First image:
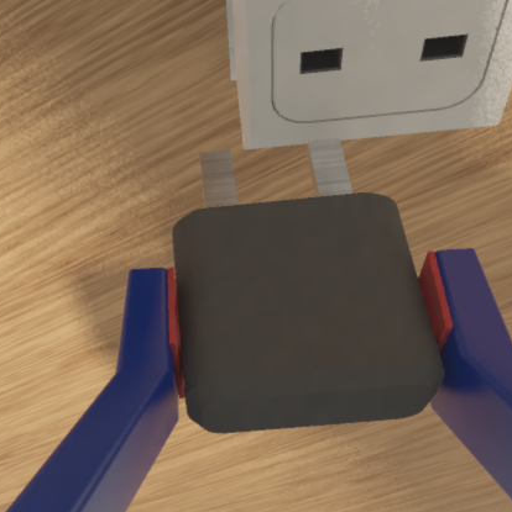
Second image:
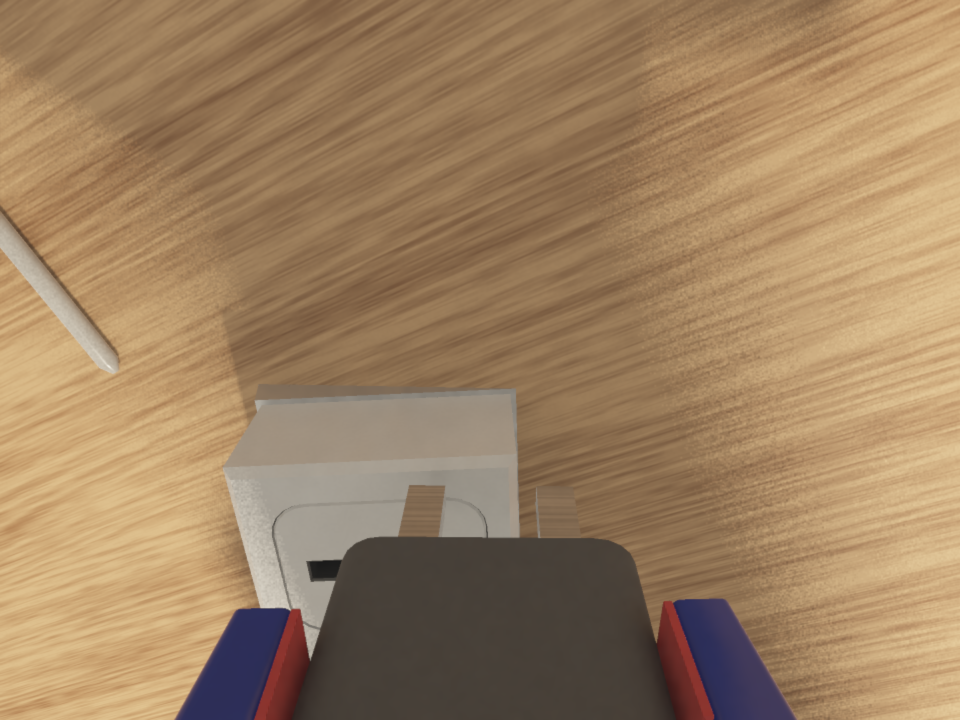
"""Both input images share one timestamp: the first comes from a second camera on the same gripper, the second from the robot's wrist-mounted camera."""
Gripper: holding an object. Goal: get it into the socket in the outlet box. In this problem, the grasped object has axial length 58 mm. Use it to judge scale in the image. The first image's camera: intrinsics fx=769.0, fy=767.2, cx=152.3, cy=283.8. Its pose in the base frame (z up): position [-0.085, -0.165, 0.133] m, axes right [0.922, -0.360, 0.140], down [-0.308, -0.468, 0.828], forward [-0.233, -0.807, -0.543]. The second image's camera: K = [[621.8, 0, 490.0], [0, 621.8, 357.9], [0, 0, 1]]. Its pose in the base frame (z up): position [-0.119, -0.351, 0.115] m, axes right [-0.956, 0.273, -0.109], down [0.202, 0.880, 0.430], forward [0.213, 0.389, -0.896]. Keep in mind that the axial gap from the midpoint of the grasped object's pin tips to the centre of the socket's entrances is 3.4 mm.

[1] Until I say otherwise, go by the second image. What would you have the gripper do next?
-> Swing the object's rear end 2° right, pivoting on its tip. Shift the object 0.0181 m left and 0.0221 m to the far side. Then guide it straight in.
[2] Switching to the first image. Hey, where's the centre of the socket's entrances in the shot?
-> [381, 54]
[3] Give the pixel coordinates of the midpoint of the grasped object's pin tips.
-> [268, 150]
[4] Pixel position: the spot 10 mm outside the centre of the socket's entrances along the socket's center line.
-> [391, 93]
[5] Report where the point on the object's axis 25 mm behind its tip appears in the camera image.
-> [285, 248]
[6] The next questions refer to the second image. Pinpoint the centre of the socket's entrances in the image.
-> [385, 568]
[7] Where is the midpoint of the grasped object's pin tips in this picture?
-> [490, 493]
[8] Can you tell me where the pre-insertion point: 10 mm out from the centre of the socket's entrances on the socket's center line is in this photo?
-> [377, 609]
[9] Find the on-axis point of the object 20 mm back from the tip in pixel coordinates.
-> [488, 580]
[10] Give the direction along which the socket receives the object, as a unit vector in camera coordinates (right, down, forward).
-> [-0.02, -0.43, 0.90]
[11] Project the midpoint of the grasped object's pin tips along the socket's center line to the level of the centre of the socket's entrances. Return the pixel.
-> [490, 481]
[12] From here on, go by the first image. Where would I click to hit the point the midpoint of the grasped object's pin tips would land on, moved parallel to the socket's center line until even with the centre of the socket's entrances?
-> [266, 138]
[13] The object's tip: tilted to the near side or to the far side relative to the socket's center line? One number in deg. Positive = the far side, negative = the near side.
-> 0
